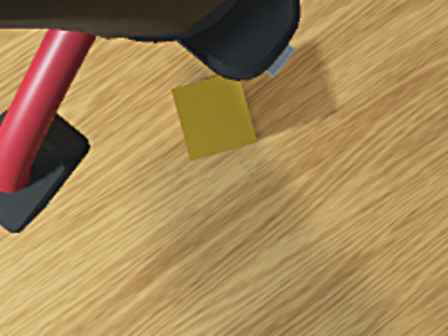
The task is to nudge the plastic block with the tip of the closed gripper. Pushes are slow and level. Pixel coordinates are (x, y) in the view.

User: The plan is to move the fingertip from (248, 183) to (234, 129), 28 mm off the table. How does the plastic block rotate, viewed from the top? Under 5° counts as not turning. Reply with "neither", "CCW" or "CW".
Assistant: CCW

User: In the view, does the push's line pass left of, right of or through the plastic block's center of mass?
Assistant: Right of it

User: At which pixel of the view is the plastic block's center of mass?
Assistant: (215, 116)

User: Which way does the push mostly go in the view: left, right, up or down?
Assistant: up
